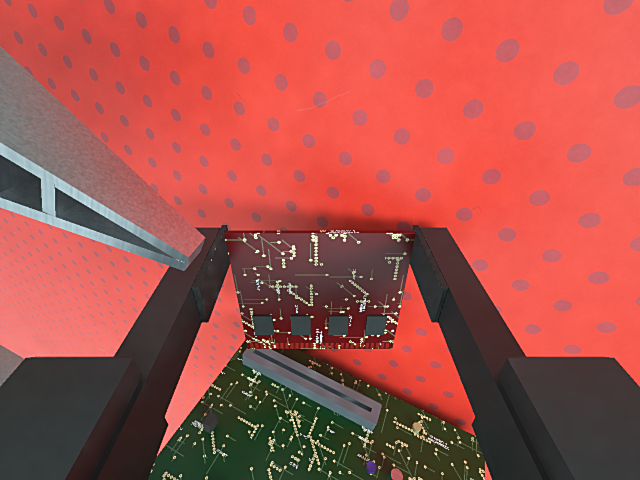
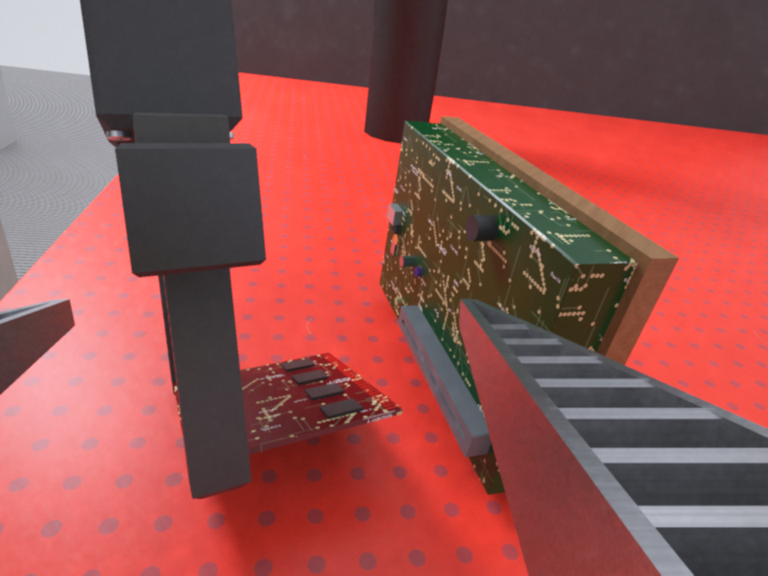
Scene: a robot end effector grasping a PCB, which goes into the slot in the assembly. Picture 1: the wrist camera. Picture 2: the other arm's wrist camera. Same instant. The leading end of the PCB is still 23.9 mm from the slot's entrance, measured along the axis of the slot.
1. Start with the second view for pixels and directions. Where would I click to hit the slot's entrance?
(428, 370)

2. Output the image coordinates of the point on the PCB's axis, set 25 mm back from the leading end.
(286, 394)

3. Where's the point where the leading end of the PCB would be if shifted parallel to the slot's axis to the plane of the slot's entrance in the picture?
(427, 371)

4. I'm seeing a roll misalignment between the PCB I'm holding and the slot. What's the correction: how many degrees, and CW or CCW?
23° CW

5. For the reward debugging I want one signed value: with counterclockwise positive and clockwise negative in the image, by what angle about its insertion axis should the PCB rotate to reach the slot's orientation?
-23°

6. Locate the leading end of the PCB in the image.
(360, 378)

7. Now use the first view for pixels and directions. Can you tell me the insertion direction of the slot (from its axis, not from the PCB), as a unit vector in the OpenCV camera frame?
[-0.14, 0.78, 0.61]

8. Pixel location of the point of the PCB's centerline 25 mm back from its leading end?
(319, 303)

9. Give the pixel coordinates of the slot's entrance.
(309, 379)

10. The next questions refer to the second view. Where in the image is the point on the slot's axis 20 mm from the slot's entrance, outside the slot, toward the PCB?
(372, 376)

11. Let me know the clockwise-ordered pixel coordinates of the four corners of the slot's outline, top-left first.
(403, 319), (463, 434), (462, 438), (402, 323)

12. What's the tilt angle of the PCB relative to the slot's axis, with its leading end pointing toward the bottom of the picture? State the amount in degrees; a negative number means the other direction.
-7

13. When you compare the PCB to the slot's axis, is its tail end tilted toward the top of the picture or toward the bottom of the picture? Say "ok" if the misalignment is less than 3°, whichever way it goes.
Down

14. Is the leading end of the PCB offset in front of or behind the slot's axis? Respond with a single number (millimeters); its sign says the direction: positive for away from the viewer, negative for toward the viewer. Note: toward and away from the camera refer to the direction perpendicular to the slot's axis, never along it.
+1

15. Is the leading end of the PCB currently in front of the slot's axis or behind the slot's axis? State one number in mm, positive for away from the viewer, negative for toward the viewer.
+1

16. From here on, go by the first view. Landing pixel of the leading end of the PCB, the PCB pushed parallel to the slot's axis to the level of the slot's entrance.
(312, 377)

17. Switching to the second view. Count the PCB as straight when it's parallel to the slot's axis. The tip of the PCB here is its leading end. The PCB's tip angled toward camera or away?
away

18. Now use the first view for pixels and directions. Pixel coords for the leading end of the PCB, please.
(319, 347)
